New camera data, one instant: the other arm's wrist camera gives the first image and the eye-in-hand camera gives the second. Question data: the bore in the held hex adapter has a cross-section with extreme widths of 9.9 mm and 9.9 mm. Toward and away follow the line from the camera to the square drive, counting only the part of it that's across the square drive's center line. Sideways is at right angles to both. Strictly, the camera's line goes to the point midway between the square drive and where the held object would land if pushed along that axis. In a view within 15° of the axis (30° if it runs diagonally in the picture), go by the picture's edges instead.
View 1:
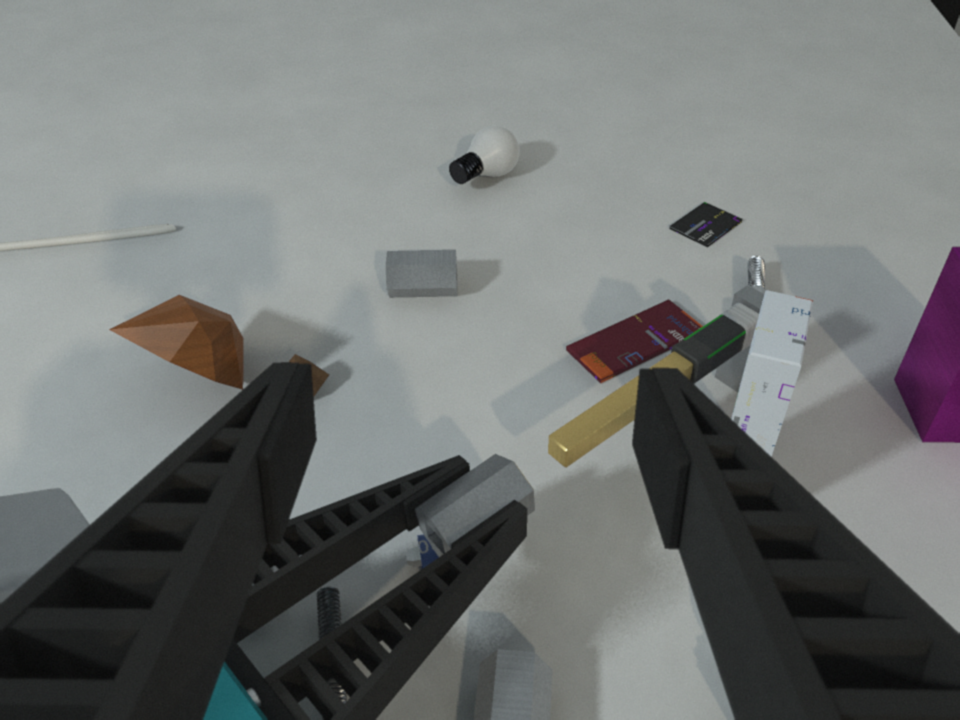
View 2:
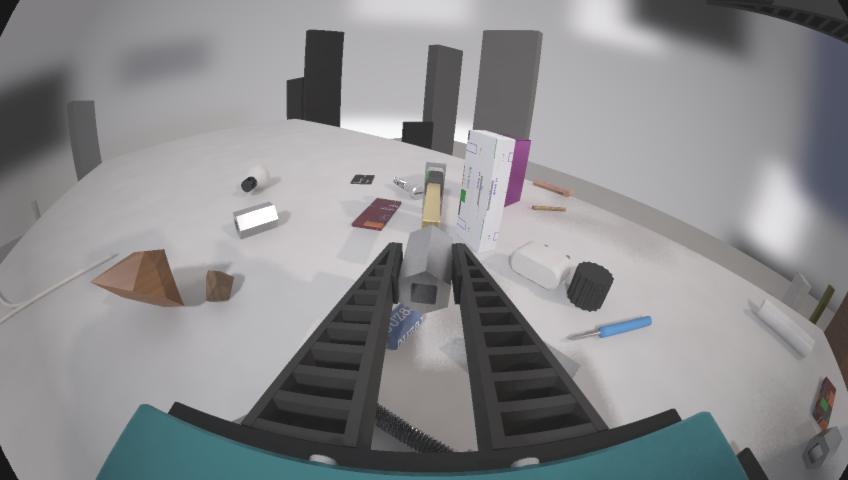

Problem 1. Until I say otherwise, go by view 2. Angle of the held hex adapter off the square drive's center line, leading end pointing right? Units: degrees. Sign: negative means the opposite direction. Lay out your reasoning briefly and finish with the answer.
Leading end at [430, 245]
30 mm back along its center line: [424, 288]
If it were straight, that would be at [427, 284]
The difference has a component of 2.5 px left
At about 2.63 px/mm, that's 2.5 / 2.63 = 1.0 mm
Its tail end leans asin(1.0 / 30) = 2° that way, so its leading end points right
Answer: 2

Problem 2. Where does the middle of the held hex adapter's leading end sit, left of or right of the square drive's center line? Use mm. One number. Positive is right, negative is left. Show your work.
Leading end at [430, 245], square drive at [429, 228]
Gap along the axis ≈ 19.5 mm
Pushed straight on, it lands at [432, 226]
Its miss has a component of 2.0 px right
Scale that way ≈ 1.91 px/mm
Offset = 2.0 / 1.91 = 1.0 mm
Answer: 1.0

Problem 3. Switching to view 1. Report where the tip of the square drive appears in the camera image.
[556, 452]

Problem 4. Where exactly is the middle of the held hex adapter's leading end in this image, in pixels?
[515, 481]

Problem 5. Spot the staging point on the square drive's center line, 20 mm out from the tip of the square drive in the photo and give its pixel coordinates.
[512, 482]

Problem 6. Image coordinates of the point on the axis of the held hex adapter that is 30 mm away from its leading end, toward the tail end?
[442, 533]

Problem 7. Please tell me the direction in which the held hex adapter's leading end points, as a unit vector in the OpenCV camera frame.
[0.78, -0.49, 0.38]

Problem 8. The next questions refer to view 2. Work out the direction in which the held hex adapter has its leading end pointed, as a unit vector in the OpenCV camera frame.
[0.08, -0.54, 0.84]

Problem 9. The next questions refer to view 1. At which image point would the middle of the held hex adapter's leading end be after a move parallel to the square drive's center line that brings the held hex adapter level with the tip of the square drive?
[558, 451]

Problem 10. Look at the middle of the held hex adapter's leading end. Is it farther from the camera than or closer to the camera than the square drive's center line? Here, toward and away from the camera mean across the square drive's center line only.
closer

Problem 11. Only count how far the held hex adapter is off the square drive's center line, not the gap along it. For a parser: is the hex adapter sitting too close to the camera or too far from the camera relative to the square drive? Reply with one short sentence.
It is too close to the camera.
